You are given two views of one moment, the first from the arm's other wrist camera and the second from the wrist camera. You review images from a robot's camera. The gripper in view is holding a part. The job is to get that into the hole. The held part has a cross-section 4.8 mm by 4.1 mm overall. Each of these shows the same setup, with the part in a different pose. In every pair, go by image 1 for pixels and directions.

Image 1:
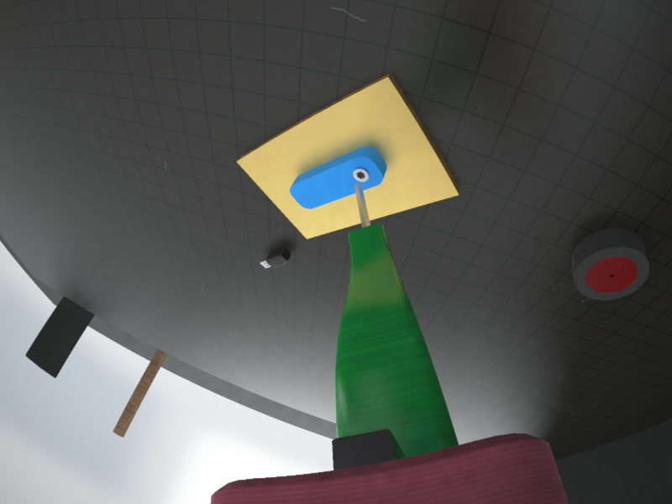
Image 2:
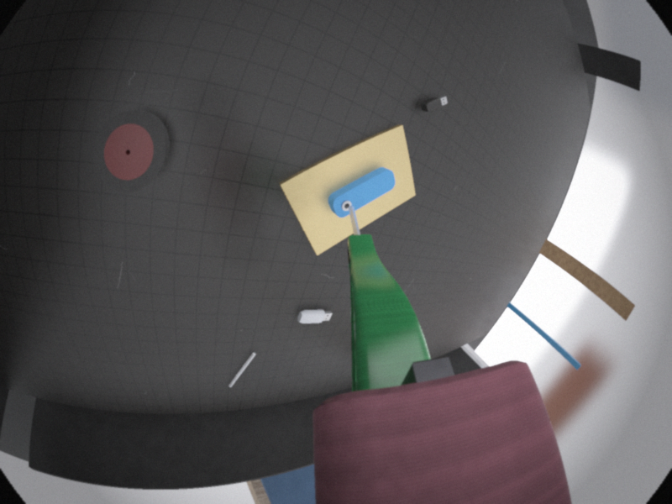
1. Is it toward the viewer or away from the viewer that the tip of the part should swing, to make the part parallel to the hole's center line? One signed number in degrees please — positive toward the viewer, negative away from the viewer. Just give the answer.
18
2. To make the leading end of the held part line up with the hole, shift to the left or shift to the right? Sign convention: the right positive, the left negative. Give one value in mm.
-1
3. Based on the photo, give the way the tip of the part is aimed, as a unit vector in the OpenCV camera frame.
[-0.05, -0.63, 0.77]

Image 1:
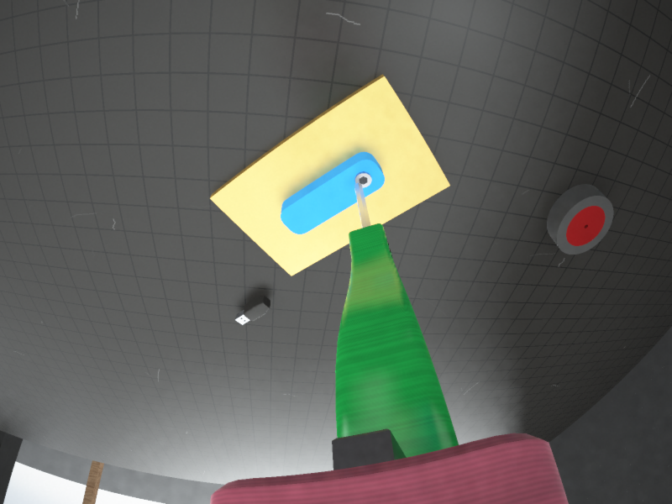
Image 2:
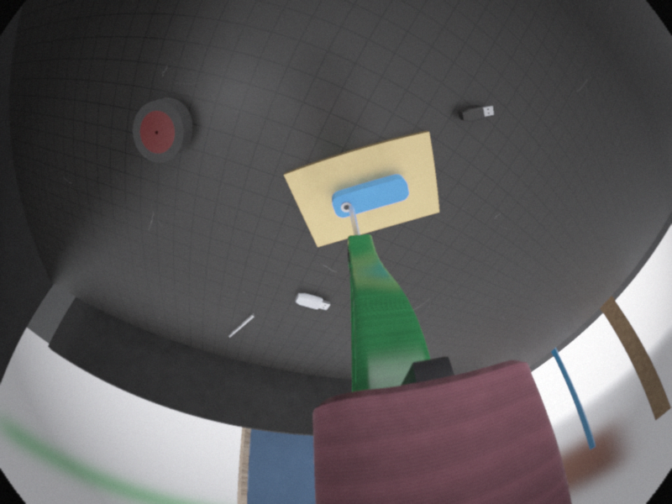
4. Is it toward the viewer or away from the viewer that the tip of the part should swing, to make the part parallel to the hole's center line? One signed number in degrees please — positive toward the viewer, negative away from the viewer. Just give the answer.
0
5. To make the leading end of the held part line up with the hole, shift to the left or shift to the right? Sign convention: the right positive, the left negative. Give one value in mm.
4
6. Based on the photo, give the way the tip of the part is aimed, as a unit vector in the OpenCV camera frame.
[-0.05, -0.63, 0.77]
